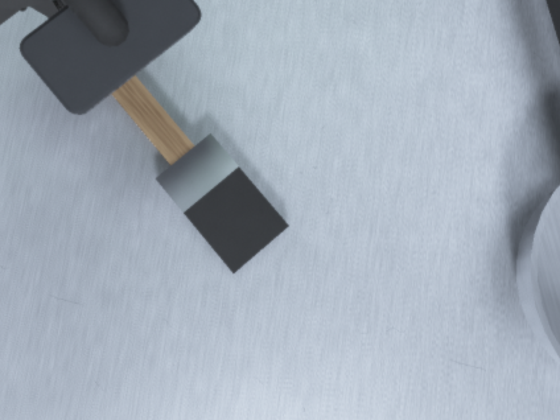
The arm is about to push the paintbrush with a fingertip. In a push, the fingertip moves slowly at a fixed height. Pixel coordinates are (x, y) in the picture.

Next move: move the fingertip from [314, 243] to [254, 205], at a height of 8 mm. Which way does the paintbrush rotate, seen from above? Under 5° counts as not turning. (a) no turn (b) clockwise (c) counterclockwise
a
